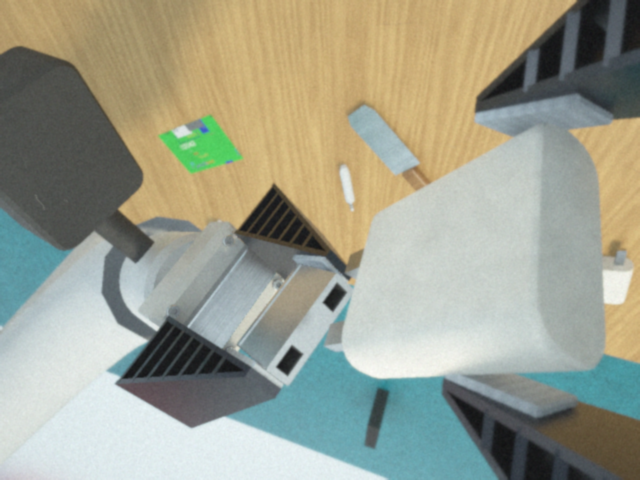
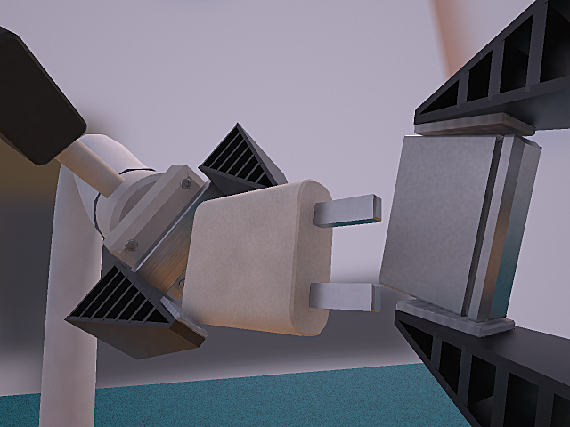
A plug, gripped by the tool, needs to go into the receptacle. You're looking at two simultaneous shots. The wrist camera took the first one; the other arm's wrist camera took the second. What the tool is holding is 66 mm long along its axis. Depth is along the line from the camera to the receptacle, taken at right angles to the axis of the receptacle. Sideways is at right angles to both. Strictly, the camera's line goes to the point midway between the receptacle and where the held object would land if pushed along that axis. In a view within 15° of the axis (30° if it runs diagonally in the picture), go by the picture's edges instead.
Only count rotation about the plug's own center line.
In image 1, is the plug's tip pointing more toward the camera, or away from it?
Away

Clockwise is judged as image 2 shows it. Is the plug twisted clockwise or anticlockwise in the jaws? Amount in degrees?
Anticlockwise, 24°
